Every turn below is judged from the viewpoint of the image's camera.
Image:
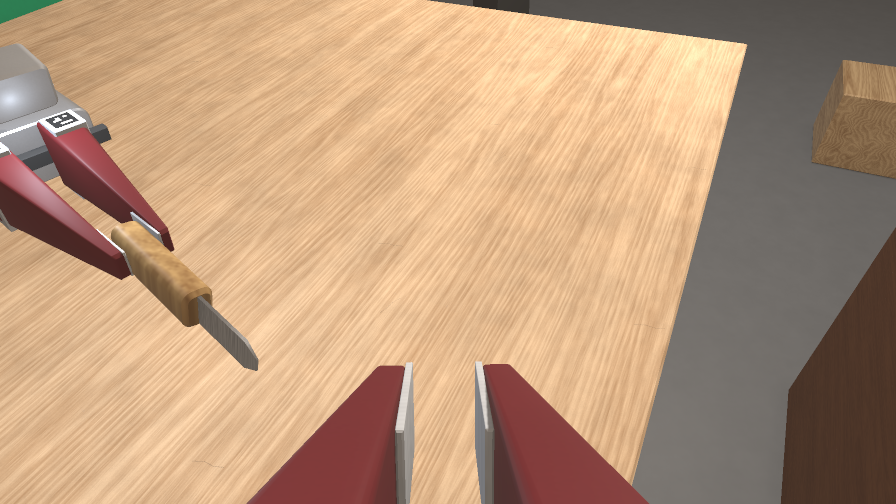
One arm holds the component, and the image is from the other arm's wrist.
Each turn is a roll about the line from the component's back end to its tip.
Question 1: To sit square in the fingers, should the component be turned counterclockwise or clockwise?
Counterclockwise

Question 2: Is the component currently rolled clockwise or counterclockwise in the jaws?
Clockwise
